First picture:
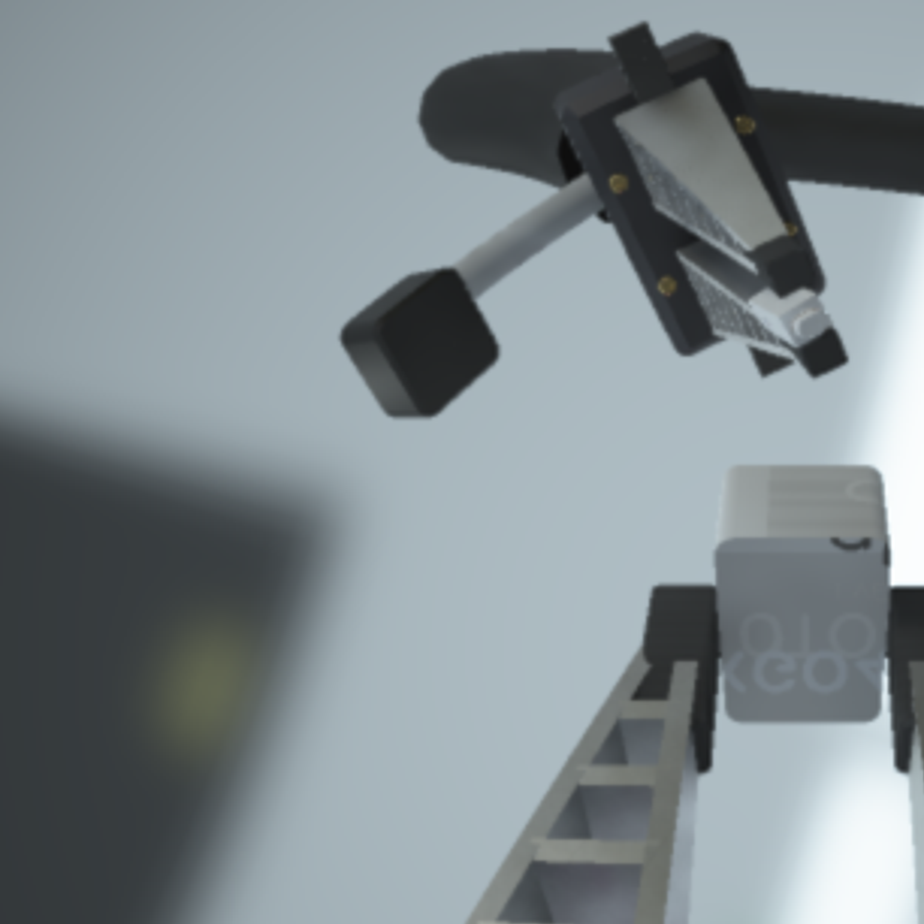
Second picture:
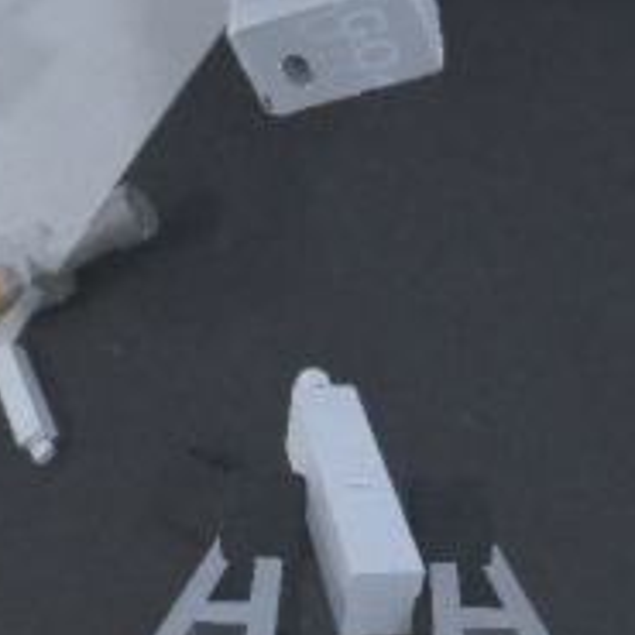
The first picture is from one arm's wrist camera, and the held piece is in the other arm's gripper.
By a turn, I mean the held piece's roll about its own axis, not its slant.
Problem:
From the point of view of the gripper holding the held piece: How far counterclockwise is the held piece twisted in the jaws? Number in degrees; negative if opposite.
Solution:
-6.5

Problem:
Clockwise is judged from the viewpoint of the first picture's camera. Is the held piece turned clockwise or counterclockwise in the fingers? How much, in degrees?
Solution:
Counterclockwise, 6.5°

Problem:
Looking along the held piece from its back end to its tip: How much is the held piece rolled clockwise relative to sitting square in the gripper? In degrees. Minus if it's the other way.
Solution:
6.5

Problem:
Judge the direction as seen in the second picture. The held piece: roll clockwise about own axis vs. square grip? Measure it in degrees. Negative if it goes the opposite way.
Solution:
6.5
